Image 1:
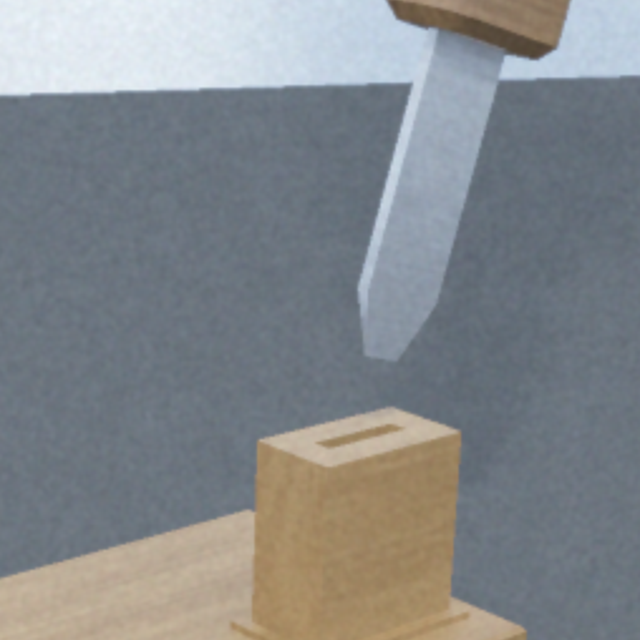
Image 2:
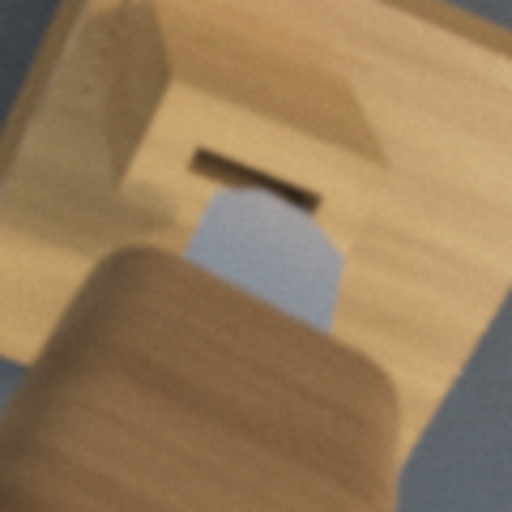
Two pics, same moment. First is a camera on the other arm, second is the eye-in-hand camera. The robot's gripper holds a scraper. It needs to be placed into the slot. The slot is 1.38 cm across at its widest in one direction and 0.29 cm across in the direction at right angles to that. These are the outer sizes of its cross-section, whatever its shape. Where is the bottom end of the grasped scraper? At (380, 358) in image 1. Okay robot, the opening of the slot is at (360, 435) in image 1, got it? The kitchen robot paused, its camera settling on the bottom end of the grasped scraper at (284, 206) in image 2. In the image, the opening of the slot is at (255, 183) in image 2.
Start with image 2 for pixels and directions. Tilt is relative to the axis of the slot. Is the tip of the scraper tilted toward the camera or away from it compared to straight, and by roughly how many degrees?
Away from the camera, 12°

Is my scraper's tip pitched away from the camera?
Yes.

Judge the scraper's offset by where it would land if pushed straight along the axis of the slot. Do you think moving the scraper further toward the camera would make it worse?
Yes

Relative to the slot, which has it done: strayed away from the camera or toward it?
toward

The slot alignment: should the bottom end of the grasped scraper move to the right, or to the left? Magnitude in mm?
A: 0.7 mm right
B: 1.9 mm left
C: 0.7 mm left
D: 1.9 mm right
B
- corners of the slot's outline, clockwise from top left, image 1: (313, 443), (390, 423), (406, 428), (329, 448)
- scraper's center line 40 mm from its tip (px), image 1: (466, 45)
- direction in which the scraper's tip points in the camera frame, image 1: [-0.25, 0.95, 0.18]
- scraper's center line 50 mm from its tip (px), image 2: (211, 428)
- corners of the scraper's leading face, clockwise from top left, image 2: (262, 189), (311, 215), (306, 223), (257, 197)
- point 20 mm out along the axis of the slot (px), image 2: (285, 276)
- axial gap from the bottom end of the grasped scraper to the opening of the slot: 11.1 mm
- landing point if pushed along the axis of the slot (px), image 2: (267, 158)
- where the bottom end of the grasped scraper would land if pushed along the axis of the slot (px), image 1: (376, 441)
